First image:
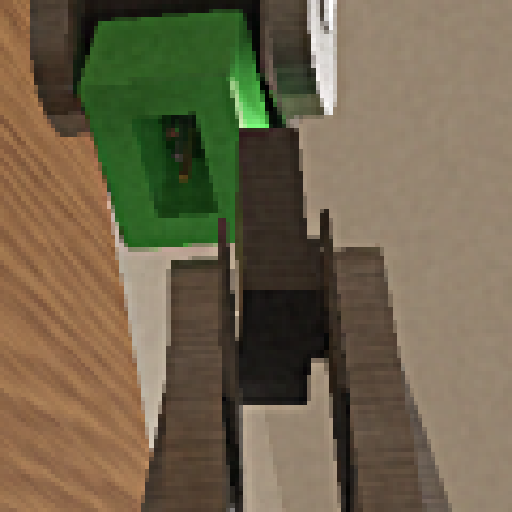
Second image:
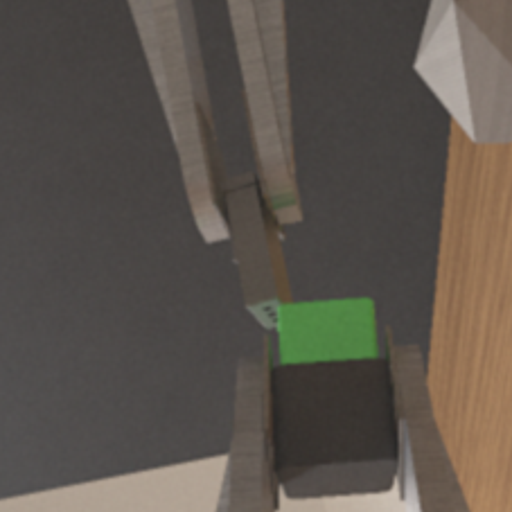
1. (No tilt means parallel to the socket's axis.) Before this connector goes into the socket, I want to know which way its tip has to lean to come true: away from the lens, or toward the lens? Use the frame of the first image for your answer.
Toward the lens
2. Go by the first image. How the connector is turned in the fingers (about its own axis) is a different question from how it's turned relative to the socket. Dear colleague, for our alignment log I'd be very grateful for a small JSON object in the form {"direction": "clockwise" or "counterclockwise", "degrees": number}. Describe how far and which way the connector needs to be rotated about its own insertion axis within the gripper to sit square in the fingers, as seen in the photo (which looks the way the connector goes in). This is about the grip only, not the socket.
{"direction": "counterclockwise", "degrees": 5.7}
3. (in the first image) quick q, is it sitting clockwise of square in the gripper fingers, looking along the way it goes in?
yes
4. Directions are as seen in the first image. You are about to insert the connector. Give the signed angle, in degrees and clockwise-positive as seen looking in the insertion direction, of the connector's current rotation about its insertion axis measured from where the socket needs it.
+12.0°
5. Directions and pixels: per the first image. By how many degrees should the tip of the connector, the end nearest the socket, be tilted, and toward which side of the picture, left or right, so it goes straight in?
7.2° to the right
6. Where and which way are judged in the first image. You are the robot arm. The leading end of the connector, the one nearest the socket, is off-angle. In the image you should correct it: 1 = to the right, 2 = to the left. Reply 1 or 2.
1
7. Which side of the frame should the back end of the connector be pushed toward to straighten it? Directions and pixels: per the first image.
Left
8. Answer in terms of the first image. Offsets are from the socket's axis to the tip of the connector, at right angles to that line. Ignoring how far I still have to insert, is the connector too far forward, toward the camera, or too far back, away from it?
It's too far forward.
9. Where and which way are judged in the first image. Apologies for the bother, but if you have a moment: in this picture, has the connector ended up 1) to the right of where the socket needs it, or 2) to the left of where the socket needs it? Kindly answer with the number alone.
1
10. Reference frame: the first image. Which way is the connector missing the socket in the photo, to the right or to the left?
It's missing it to the right.
